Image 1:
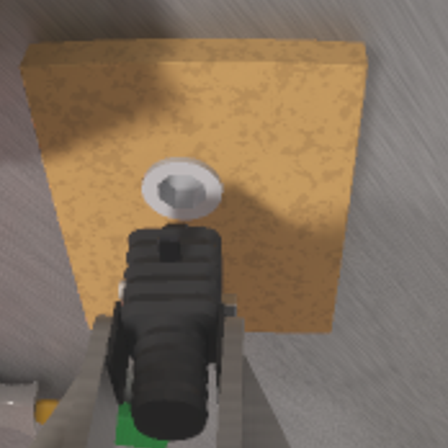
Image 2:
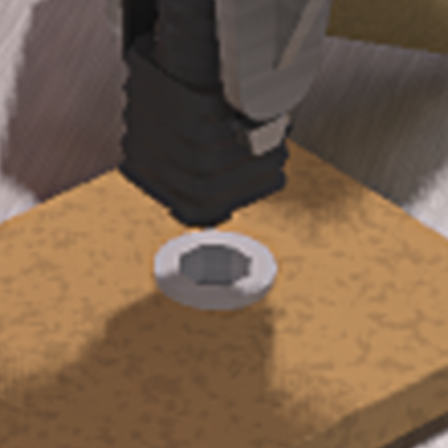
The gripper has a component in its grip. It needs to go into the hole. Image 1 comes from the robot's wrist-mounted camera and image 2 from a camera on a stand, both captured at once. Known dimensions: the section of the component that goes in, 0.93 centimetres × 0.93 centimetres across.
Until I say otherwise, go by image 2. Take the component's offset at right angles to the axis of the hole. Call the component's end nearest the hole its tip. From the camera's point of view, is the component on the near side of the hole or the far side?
The near side.
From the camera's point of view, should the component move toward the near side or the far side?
Toward the far side.
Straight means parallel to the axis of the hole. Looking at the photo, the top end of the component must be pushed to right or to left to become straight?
left
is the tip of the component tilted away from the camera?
yes
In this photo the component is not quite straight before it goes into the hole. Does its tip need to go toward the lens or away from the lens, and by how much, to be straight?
Toward the lens, 2°
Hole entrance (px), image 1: [181, 192]
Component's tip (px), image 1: [177, 236]
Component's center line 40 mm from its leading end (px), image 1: [169, 394]
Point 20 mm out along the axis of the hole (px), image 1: [173, 258]
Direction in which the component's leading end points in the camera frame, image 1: [-0.04, -0.82, 0.57]
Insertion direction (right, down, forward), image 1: [0.01, -0.82, 0.58]
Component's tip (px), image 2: [200, 211]
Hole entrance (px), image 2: [215, 265]
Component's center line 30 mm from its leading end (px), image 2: [213, 37]
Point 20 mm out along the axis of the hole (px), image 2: [219, 151]
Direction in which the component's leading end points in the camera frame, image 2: [-0.04, 0.74, 0.67]
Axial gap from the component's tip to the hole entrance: 11 mm
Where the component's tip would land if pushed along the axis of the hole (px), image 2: [198, 272]
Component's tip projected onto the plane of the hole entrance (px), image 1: [182, 202]
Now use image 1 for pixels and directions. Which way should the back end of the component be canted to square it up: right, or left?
It should be canted left.
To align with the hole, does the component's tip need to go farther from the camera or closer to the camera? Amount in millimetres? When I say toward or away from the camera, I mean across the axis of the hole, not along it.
Closer, 3 mm
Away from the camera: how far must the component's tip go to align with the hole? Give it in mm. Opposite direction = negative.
-3
